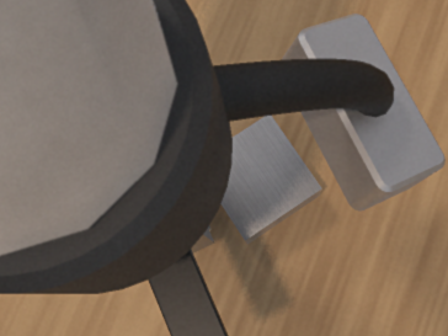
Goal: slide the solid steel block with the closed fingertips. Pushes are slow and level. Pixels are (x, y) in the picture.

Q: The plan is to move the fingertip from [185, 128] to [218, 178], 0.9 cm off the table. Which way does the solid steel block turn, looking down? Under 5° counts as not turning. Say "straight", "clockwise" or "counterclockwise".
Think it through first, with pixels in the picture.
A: In the picture, it goes mostly down.
The center of mass is at [258, 179].
The push's line passes left of the center of mass.
Pushing down, left of the center of mass, turns it counterclockwise.
Answer: counterclockwise
